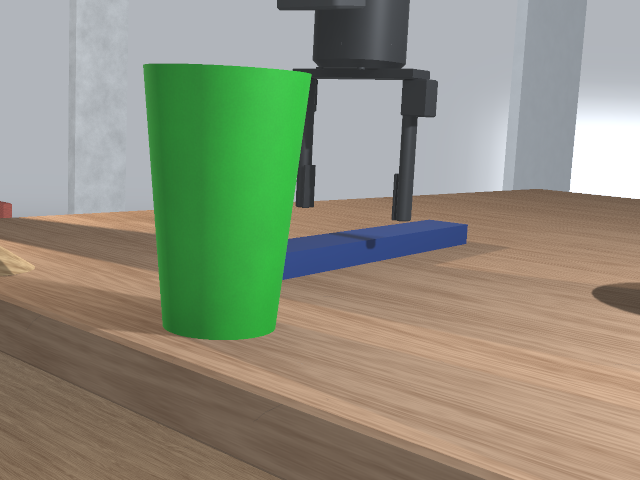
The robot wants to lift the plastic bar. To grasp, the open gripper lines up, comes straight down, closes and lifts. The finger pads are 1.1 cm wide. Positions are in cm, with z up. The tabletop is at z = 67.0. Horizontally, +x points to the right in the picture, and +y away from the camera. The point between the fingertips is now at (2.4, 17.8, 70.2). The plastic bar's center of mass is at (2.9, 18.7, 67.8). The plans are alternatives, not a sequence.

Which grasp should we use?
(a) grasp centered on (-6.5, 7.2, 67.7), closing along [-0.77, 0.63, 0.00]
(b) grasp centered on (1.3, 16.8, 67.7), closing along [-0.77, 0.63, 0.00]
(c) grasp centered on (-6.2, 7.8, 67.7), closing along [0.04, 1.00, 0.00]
(b)

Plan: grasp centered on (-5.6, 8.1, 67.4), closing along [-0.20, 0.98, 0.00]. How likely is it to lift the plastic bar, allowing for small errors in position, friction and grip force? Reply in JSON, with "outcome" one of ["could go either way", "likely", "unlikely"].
{"outcome": "unlikely"}

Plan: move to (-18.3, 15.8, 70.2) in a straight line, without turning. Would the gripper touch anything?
No

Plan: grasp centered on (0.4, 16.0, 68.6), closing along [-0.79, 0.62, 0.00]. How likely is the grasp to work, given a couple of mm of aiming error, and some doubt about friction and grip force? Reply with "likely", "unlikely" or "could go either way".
could go either way

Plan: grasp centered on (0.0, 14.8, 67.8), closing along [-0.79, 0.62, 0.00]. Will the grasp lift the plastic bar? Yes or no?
Yes

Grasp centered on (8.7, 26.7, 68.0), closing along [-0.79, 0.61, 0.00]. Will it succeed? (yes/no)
yes

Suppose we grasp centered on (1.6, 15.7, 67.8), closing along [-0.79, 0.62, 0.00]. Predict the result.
It's held firmly, and lifts cleanly.

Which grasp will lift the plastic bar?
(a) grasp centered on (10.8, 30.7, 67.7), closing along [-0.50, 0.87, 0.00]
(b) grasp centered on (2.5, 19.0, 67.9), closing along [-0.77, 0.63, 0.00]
(b)

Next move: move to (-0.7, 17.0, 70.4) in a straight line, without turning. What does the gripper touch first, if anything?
Nothing

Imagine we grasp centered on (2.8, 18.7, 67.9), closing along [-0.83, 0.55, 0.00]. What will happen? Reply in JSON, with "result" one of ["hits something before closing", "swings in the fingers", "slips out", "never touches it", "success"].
{"result": "success"}
